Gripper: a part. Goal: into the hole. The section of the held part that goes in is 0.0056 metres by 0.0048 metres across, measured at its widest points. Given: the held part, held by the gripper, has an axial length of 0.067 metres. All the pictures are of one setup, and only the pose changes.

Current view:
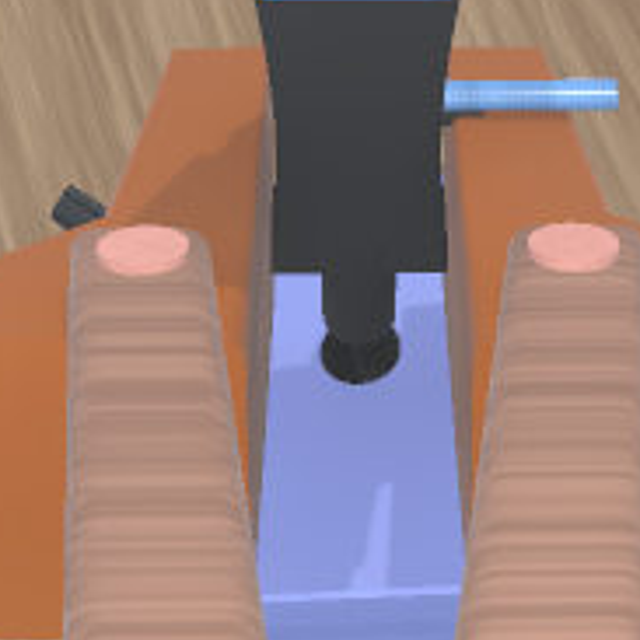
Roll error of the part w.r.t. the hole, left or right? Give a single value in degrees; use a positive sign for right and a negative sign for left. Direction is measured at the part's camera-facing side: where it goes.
1

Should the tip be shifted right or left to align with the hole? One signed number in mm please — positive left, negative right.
0

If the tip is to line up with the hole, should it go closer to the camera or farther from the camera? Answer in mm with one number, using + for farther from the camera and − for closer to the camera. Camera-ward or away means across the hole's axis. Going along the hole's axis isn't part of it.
-1

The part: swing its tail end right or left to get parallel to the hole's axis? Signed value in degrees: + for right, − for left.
-7

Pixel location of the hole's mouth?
[360, 350]

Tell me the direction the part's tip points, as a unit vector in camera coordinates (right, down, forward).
[-0.02, 0.64, 0.77]

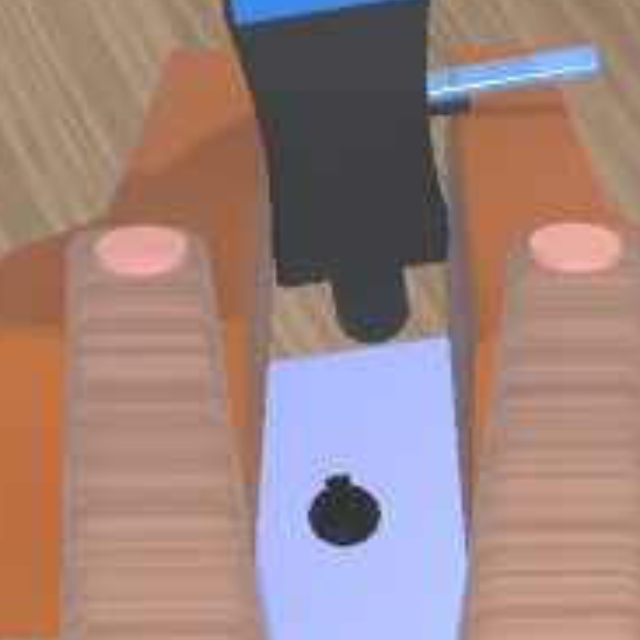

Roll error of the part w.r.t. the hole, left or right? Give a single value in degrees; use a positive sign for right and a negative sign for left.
-2

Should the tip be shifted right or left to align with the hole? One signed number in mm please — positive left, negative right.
2

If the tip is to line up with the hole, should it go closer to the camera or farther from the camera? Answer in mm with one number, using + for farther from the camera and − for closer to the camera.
1

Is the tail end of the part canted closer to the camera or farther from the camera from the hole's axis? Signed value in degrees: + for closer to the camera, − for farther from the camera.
1

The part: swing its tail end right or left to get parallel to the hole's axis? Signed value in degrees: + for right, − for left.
5

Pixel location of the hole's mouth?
[344, 515]

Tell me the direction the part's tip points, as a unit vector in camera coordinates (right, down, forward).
[0.07, 0.62, 0.78]

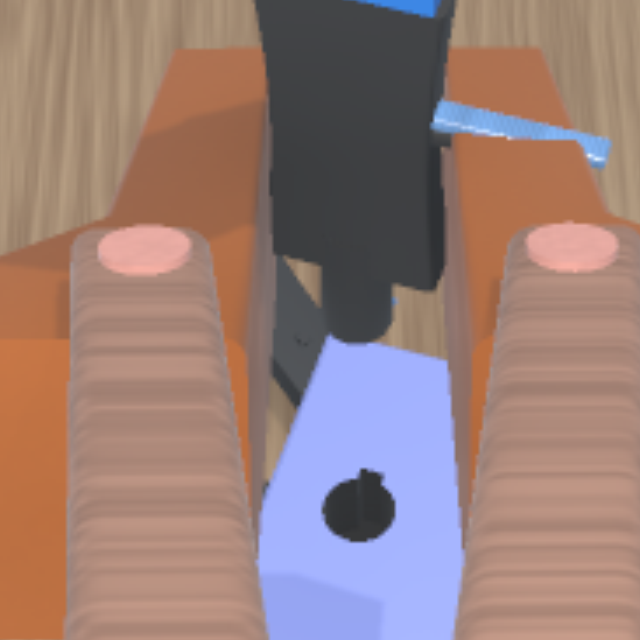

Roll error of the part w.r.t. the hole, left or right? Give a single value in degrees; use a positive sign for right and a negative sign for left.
0

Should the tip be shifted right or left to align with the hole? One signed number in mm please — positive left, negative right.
0

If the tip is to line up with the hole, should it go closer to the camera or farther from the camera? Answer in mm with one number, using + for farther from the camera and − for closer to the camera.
0

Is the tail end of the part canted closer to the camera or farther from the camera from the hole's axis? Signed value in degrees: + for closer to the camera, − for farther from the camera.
0

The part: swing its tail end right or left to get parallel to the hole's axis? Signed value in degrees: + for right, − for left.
0

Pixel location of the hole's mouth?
[359, 509]

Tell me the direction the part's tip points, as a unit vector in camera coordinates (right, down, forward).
[-0.02, 0.64, 0.76]

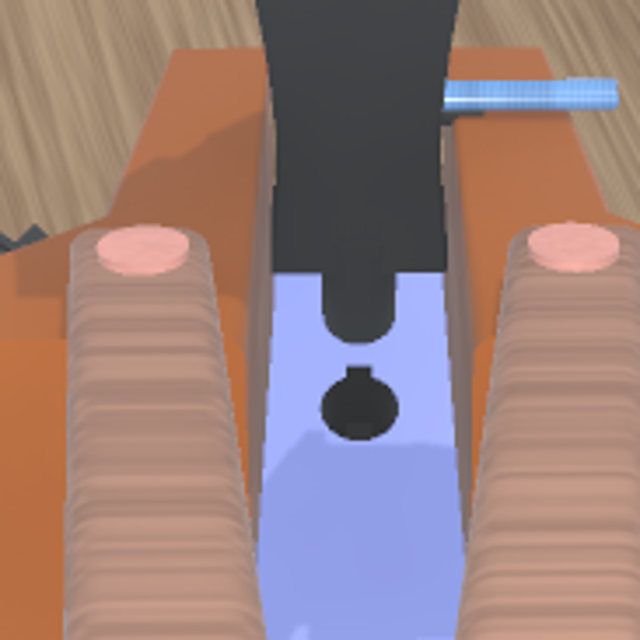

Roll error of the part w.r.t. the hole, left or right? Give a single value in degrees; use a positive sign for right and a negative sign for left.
0

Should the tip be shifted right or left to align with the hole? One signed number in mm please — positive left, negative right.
0

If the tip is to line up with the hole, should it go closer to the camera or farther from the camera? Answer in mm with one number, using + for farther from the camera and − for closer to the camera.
0

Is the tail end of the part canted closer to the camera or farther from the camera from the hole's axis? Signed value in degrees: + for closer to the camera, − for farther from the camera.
0

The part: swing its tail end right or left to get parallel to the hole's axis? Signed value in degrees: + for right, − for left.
0

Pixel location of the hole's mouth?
[359, 407]

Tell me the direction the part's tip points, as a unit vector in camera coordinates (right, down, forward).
[-0.02, 0.64, 0.77]

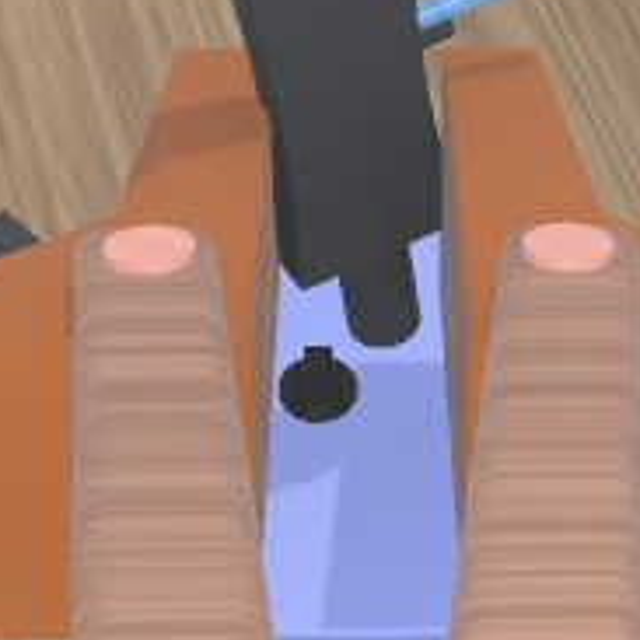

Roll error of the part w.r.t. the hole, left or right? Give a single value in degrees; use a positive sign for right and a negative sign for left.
28

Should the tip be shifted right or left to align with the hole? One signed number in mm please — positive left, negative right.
4

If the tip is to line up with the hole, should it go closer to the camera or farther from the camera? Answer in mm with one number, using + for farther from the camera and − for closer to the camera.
-1

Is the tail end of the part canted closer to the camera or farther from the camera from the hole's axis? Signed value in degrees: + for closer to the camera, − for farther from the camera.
-12

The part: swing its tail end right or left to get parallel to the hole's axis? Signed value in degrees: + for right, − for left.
8

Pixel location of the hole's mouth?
[318, 388]

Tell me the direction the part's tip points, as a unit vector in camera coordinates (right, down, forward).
[0.12, 0.78, 0.61]

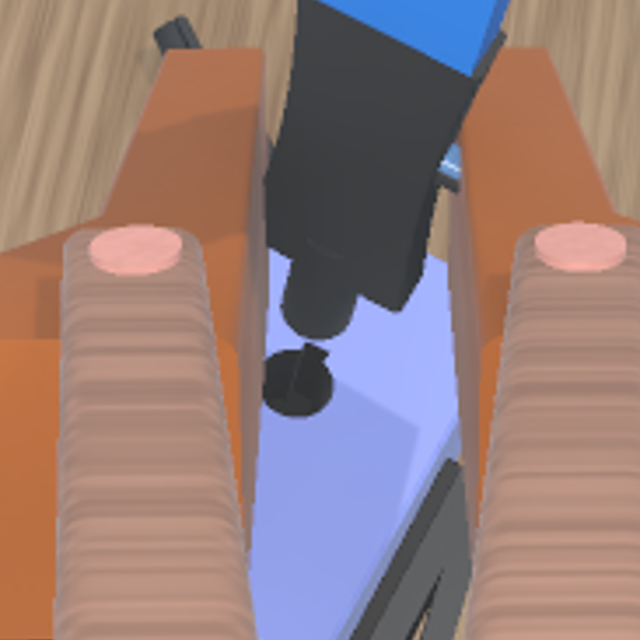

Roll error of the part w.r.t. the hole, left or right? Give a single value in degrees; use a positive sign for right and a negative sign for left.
0

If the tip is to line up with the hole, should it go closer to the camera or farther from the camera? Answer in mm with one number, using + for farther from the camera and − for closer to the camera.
0

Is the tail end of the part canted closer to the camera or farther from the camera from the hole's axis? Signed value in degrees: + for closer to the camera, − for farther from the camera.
0

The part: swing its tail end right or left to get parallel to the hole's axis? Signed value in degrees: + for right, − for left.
0

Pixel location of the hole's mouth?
[295, 383]

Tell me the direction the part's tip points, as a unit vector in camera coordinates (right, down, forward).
[-0.18, 0.57, 0.80]

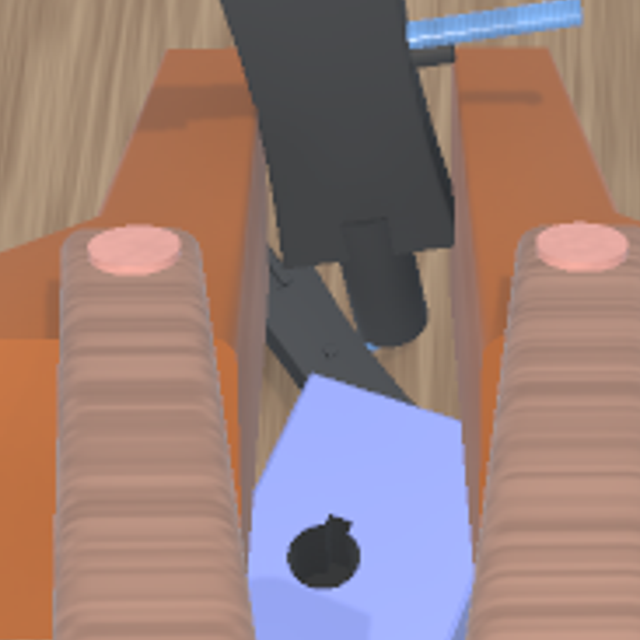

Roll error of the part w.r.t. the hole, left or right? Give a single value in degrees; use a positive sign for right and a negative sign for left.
22

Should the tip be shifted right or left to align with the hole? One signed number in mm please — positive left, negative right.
5

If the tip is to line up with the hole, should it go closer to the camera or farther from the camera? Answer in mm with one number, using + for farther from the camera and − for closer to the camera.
-1

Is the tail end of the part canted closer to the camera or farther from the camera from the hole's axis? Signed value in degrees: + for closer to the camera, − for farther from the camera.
-14

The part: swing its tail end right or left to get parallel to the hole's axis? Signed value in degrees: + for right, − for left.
10

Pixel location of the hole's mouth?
[323, 556]

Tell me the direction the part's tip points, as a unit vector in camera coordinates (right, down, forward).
[0.17, 0.79, 0.59]

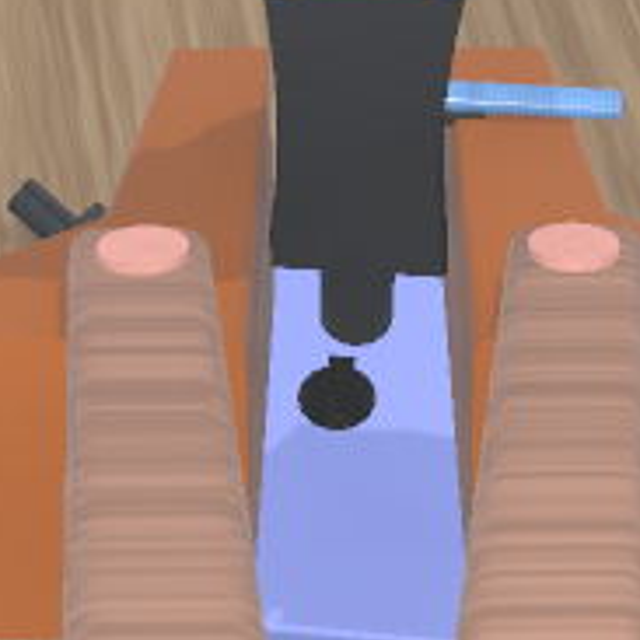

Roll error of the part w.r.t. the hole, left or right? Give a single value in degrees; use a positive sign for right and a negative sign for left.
3

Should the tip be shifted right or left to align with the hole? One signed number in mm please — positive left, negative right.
1

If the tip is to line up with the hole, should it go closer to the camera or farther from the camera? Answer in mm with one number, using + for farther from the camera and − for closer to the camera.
1

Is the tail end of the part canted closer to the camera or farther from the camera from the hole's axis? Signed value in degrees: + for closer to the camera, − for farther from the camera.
-1

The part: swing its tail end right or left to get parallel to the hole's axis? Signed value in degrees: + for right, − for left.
-1

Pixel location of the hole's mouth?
[337, 397]

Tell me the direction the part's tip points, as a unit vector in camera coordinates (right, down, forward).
[-0.04, 0.66, 0.75]
